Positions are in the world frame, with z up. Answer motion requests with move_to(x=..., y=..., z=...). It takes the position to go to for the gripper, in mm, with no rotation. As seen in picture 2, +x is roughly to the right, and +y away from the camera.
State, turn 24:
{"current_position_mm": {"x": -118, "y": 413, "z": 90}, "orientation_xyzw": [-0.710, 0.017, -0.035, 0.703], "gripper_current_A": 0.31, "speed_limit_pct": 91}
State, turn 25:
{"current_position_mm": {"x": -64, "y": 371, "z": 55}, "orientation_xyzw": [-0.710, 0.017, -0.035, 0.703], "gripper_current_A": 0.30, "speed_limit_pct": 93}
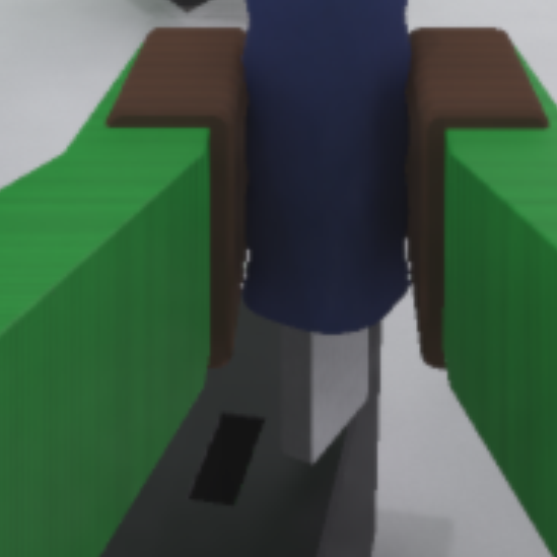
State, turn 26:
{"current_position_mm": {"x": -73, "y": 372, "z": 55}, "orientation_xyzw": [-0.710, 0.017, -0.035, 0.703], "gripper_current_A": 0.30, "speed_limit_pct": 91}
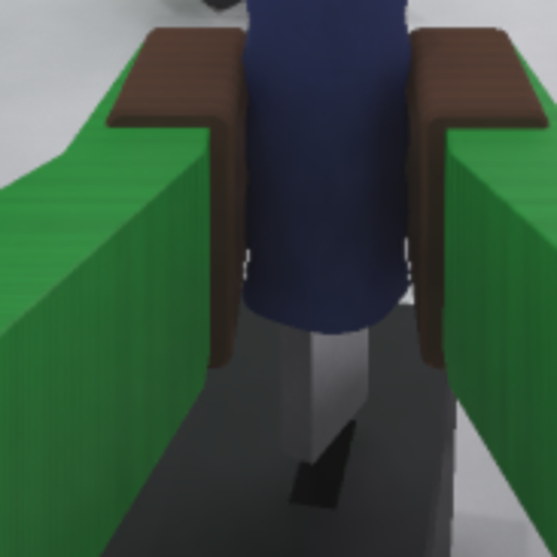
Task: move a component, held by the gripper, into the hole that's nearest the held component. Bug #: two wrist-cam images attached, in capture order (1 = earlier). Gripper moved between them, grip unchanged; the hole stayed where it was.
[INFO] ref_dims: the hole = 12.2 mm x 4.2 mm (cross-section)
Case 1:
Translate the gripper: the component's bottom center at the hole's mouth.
move_to(x=-73, y=371, z=53)
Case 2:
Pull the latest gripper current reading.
0.30 A
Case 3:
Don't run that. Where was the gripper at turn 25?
{"x": -64, "y": 371, "z": 55}
